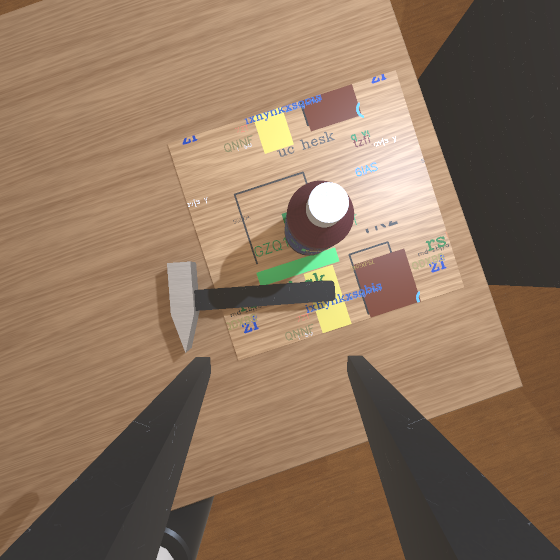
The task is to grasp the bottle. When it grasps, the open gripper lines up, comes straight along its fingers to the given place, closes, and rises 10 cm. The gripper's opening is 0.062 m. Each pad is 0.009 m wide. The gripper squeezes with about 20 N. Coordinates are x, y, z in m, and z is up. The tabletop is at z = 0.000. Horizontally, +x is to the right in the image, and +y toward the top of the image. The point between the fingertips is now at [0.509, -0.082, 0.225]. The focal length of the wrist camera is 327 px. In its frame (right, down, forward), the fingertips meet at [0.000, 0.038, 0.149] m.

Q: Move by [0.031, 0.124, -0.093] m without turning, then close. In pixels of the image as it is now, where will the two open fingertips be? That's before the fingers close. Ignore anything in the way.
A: [279, 161] and [363, 160]

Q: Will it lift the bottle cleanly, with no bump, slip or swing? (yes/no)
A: no

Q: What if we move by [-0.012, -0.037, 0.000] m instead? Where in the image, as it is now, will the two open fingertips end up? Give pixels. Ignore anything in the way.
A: [183, 446] and [320, 444]

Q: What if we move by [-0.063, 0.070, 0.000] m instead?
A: [70, 208] and [208, 207]
